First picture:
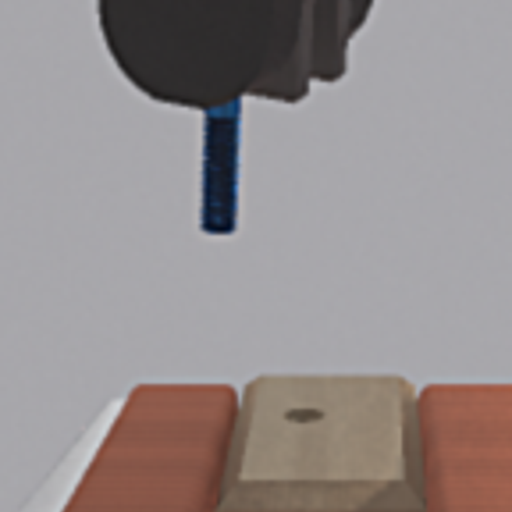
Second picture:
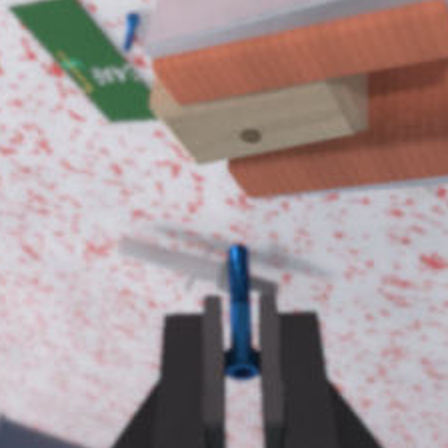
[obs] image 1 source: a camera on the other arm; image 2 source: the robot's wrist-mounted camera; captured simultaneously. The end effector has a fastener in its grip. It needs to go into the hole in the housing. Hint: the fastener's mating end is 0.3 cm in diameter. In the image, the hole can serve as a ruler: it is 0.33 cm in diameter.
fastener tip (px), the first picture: (218, 229)
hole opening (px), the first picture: (303, 415)
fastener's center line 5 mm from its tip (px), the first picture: (220, 168)
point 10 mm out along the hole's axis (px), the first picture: (302, 291)
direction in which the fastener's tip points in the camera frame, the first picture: [-0.07, 0.93, 0.36]
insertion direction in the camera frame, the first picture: [0.00, 0.97, 0.23]
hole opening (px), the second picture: (251, 136)
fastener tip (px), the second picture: (238, 249)
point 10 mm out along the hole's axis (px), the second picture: (246, 194)
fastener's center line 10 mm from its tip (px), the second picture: (240, 311)
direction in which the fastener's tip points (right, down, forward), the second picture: [0.03, -0.70, 0.71]
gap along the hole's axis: 14.0 mm
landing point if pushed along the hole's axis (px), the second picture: (245, 167)
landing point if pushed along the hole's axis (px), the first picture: (221, 399)

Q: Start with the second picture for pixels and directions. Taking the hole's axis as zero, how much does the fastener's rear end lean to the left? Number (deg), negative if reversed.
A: -5.5

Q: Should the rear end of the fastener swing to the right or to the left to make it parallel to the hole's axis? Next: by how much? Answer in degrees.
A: 5.5 degrees left

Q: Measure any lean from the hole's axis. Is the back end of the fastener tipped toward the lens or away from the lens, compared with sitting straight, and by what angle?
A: Toward the lens, 6.7°

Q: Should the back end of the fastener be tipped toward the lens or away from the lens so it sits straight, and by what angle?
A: Away from the lens, 6.7°

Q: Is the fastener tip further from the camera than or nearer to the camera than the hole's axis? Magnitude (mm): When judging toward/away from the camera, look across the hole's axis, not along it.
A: 7.7 mm further

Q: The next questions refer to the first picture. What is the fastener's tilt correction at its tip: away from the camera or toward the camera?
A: The tip needs 8.2° toward the camera.

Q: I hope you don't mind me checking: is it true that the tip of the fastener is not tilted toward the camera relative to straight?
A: Yes

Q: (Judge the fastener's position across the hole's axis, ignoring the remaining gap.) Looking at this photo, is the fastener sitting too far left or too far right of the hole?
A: It's sitting too far left.

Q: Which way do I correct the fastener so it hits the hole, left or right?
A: right
